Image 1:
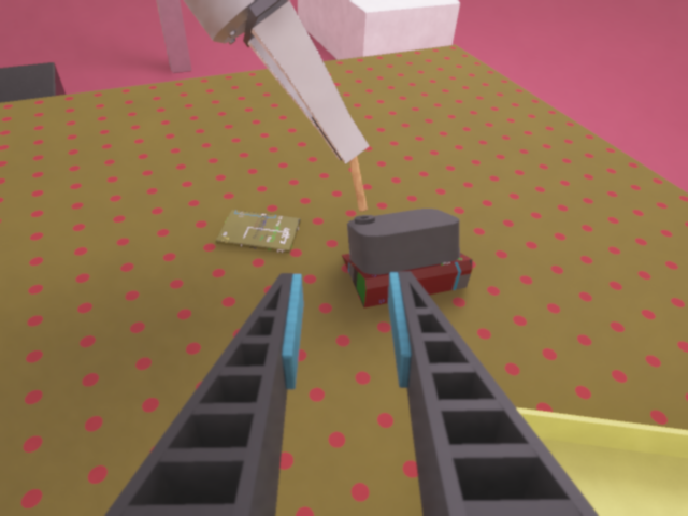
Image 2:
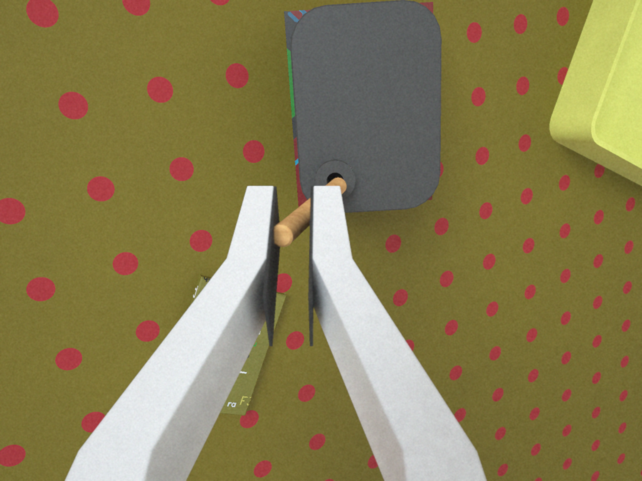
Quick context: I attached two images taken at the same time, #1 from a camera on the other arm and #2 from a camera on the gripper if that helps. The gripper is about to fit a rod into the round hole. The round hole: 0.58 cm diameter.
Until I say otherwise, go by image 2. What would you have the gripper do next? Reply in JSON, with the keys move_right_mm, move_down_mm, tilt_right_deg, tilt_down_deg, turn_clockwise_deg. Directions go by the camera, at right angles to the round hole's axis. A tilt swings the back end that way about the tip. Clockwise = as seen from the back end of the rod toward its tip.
{"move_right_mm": -1.1, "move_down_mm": -0.7, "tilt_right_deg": 17, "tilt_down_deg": -3, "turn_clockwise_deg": 0}
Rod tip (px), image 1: [363, 211]
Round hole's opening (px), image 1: [364, 217]
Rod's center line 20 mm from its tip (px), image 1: [357, 181]
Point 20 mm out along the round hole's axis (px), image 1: [362, 187]
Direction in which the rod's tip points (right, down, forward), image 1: [0.20, 0.98, 0.05]
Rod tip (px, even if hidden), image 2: [338, 185]
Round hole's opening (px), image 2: [335, 181]
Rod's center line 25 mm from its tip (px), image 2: [316, 205]
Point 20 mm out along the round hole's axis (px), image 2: [336, 192]
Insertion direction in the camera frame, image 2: [0.00, -0.28, 0.96]
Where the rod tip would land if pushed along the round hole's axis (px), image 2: [338, 183]
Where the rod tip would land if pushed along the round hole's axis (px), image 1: [364, 217]
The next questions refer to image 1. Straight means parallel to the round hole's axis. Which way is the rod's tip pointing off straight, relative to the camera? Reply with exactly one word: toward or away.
toward
